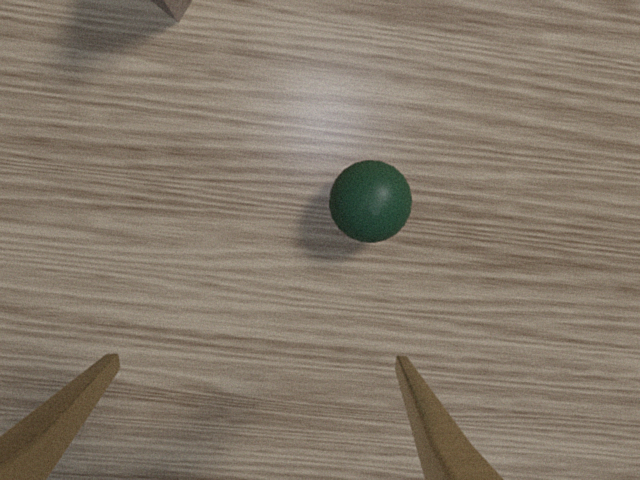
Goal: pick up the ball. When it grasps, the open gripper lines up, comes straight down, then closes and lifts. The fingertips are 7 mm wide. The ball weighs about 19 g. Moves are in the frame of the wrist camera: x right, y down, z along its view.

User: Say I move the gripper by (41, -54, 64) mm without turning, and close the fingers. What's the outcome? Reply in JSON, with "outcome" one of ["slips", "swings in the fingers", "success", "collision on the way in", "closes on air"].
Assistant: {"outcome": "success"}
